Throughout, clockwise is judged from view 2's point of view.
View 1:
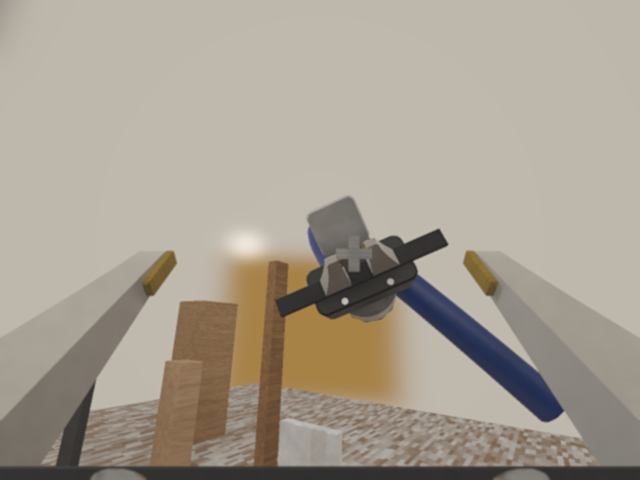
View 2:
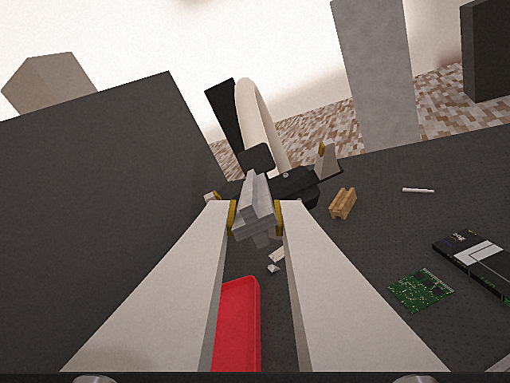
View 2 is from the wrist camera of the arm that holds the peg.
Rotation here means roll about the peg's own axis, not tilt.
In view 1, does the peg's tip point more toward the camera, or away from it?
Toward
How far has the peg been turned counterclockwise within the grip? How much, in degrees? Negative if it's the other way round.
24
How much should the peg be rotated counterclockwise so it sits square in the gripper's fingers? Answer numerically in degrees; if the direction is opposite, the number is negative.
-24
